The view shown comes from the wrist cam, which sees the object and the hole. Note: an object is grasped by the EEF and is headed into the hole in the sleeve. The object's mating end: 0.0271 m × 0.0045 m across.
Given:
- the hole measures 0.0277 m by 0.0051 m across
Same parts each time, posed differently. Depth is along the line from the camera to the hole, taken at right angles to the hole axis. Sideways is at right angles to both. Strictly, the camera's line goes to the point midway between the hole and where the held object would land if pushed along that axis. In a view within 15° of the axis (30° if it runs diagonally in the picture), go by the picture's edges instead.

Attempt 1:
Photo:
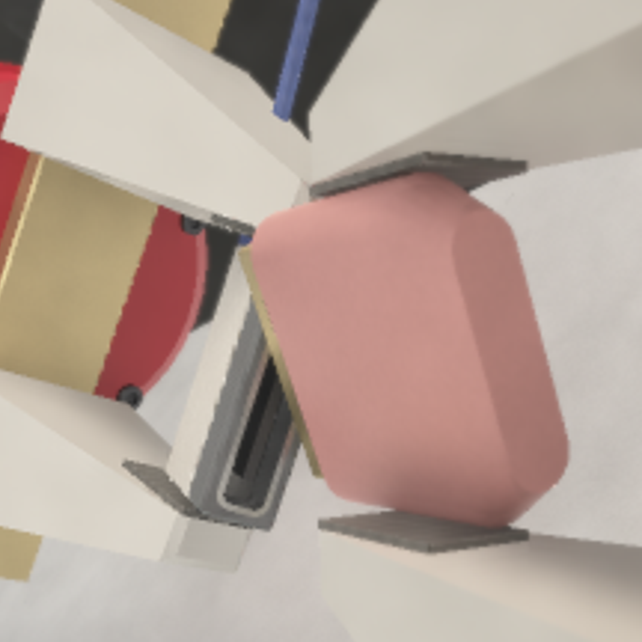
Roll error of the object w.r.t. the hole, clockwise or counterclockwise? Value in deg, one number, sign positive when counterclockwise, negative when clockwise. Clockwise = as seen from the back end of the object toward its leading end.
38
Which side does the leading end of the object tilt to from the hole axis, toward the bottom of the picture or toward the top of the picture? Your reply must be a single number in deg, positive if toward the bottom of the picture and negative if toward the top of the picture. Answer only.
10
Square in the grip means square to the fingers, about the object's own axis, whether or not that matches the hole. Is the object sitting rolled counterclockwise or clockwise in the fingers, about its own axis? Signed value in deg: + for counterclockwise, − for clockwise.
20
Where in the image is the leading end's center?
[291, 361]
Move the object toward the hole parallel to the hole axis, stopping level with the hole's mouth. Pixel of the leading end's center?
[289, 361]

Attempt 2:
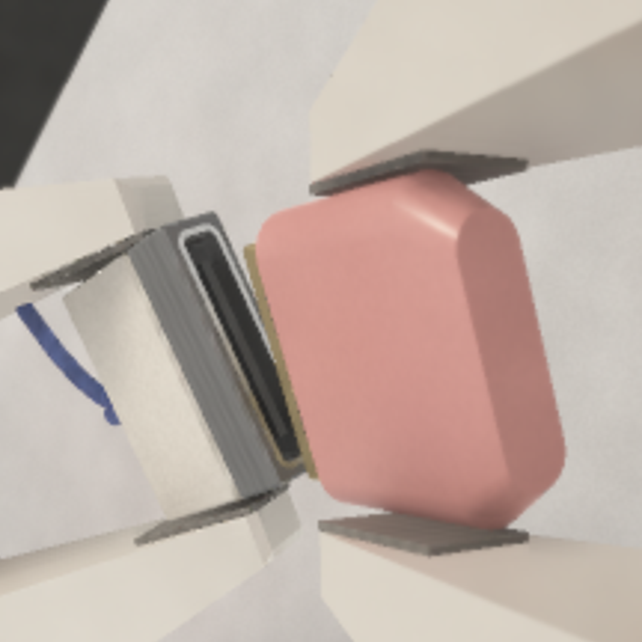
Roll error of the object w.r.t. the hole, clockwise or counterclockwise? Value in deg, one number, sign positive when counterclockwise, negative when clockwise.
-2
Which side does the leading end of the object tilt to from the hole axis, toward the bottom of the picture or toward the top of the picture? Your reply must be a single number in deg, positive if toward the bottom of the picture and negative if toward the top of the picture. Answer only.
-11
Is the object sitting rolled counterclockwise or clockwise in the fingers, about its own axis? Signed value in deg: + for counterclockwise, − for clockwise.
17
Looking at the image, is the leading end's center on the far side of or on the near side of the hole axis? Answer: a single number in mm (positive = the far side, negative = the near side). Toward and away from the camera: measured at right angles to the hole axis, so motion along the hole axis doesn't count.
1
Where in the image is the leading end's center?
[291, 361]
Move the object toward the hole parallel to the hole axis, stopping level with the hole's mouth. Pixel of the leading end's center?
[266, 373]

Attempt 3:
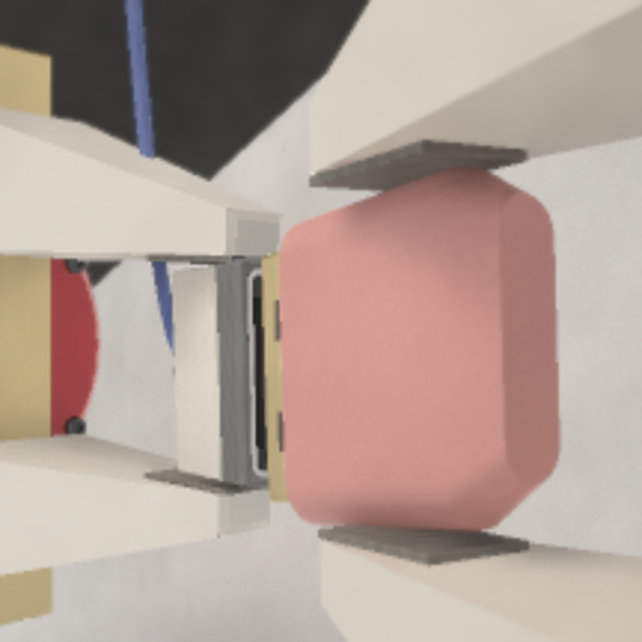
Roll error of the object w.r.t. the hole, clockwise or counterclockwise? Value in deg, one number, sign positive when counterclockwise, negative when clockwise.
-3
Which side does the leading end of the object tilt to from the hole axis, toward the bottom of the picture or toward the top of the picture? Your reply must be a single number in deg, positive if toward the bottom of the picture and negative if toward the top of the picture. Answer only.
6
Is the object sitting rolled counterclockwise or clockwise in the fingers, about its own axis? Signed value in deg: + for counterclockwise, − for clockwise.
-4
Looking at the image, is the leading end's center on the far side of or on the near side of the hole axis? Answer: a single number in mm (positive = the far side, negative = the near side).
-15
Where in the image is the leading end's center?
[280, 379]
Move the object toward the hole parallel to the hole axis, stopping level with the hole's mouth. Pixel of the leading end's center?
[173, 376]

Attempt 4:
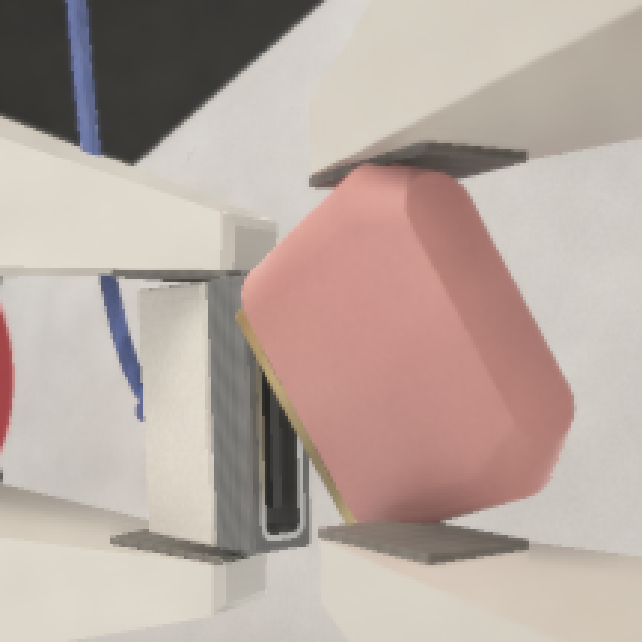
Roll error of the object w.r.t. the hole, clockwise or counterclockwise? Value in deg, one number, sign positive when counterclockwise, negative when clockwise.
20
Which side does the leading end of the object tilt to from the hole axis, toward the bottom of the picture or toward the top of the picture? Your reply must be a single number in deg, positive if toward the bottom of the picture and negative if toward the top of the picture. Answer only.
15
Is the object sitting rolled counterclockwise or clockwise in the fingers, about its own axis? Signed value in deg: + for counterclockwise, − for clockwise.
22
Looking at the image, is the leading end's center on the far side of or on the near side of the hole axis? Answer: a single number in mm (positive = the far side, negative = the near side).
0
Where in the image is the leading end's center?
[305, 414]
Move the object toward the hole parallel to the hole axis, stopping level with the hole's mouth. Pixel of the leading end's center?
[279, 413]

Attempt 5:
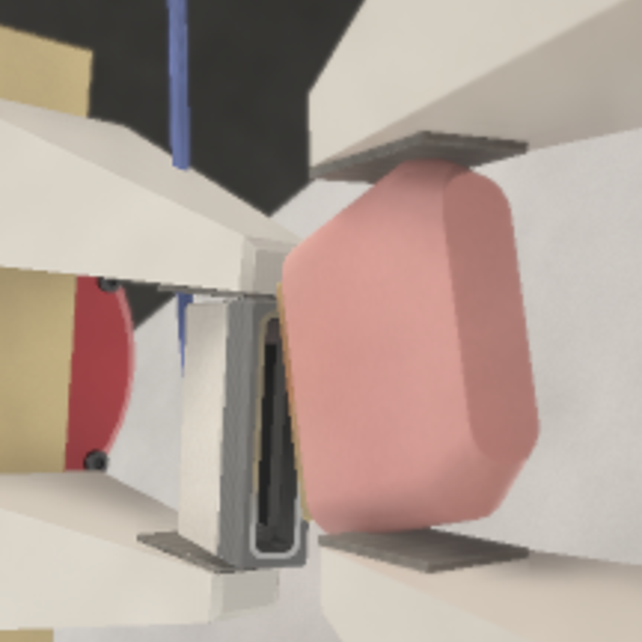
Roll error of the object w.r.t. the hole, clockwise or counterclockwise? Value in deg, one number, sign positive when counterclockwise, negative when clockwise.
4
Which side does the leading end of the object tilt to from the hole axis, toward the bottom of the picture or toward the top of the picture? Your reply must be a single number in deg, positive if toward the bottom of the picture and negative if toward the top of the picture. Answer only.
14
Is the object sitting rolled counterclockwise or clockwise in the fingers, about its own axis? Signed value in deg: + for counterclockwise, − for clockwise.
0
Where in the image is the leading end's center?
[306, 400]
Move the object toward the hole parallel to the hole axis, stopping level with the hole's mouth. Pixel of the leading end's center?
[284, 397]

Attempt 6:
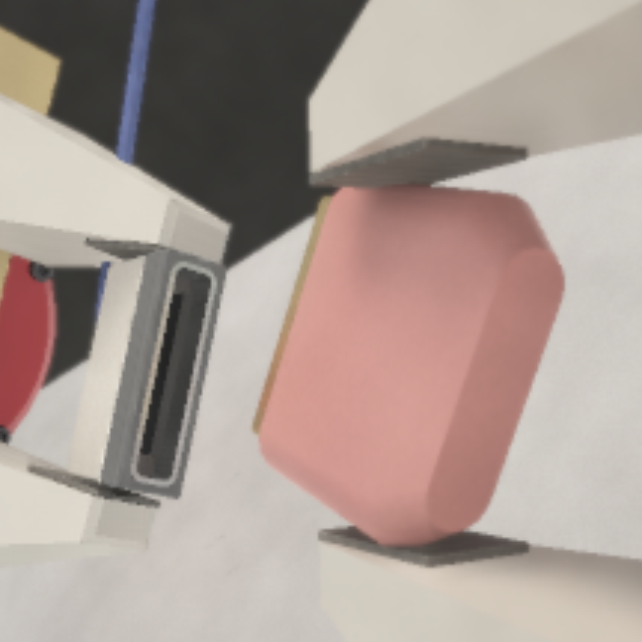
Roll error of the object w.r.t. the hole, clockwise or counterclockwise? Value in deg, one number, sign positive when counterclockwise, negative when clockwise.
1
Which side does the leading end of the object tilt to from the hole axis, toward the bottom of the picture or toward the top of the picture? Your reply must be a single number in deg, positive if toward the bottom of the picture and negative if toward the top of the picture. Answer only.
-12
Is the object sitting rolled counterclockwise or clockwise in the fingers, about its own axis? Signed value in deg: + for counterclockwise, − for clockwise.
-15
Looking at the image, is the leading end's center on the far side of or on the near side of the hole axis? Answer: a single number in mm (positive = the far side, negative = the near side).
5
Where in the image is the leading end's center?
[301, 320]
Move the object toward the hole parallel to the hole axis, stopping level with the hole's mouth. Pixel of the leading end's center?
[208, 331]

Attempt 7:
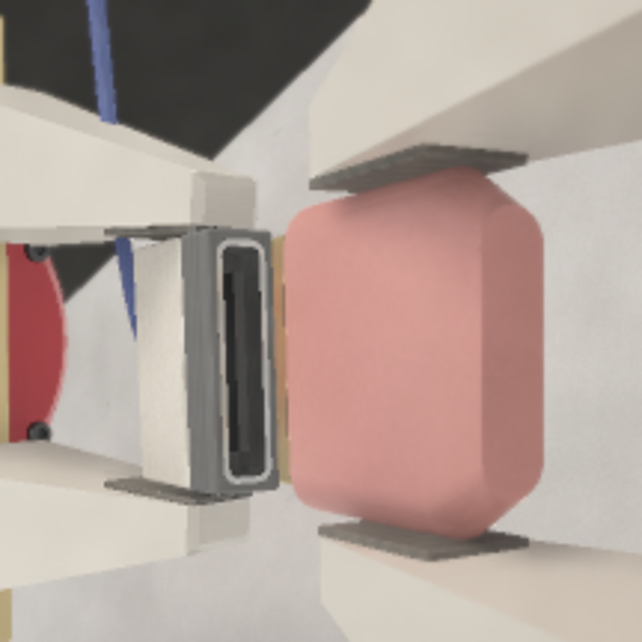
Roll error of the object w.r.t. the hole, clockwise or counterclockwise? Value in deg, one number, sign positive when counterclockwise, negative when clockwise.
0
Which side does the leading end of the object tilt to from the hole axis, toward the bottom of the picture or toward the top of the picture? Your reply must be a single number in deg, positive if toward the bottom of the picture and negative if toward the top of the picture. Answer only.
0
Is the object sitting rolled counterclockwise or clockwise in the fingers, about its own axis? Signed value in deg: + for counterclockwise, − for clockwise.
0
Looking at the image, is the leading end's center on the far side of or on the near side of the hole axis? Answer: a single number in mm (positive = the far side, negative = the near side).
0
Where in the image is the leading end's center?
[291, 361]
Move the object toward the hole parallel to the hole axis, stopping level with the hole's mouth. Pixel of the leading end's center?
[244, 362]

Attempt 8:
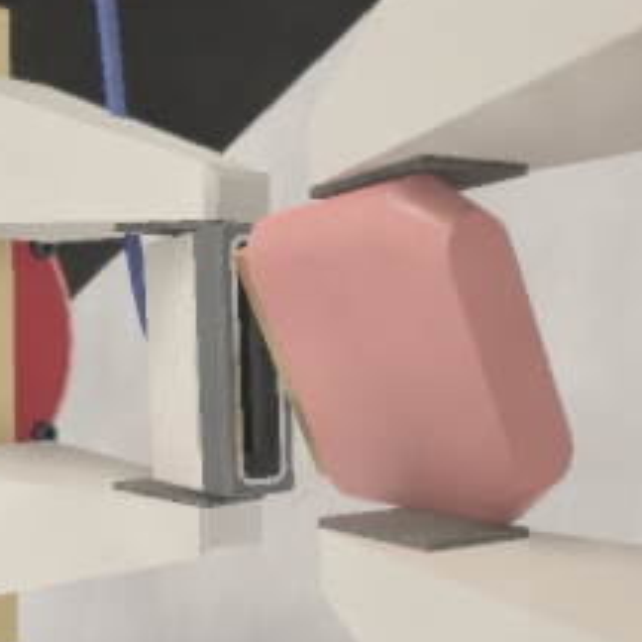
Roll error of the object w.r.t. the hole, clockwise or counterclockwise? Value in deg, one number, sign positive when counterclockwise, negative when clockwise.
23
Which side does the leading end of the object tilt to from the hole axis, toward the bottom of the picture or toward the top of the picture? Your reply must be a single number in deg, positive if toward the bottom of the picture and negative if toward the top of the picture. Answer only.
0
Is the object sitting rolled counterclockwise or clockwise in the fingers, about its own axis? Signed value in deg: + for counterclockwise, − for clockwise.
23
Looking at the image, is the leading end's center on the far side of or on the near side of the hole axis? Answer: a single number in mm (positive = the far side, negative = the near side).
0
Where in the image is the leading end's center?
[291, 361]
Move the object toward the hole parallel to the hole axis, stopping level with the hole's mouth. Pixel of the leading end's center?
[258, 362]
